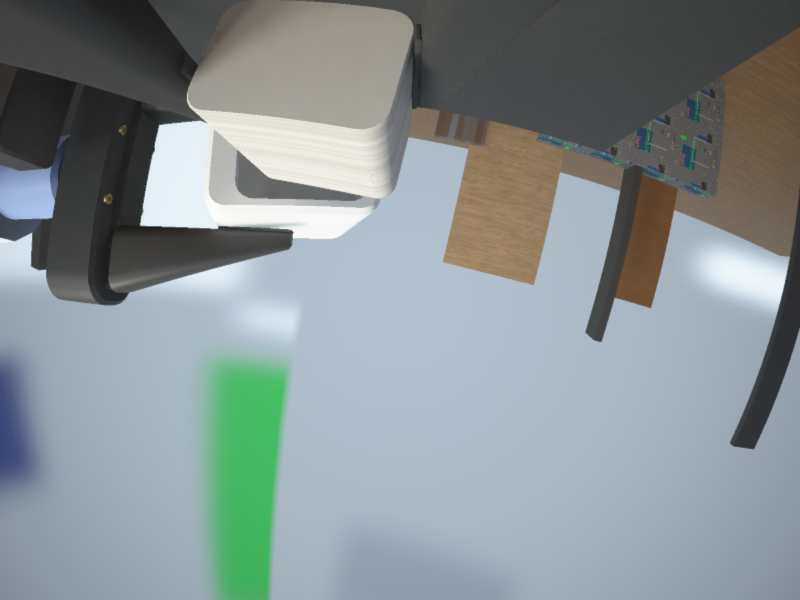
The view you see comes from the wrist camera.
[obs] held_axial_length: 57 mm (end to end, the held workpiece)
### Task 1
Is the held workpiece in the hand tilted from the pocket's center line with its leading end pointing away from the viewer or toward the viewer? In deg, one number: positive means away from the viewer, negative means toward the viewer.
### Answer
+8
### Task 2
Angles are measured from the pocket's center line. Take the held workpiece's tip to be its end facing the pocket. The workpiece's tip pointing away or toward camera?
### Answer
away
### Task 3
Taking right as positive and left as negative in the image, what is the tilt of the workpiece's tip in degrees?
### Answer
19°
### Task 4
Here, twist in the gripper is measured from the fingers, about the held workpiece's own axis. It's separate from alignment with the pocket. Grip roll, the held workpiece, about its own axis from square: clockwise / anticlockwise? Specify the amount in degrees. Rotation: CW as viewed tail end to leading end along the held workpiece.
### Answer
14° clockwise
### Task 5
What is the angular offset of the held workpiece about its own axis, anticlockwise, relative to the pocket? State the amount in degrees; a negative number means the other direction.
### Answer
-14
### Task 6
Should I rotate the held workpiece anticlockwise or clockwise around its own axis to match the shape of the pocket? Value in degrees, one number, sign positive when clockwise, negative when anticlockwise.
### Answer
-14
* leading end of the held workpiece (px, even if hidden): (334, 143)
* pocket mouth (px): (303, 154)
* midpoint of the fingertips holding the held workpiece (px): (320, 106)
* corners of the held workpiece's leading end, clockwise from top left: (285, 95), (412, 115), (391, 200), (259, 175)
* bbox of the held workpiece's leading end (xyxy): [259, 95, 412, 200]
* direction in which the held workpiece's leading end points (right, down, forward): [0.00, -0.01, 1.00]
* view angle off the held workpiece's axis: 24°
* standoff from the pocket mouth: 14.1 mm
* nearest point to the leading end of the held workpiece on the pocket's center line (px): (309, 141)
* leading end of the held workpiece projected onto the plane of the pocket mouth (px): (327, 156)
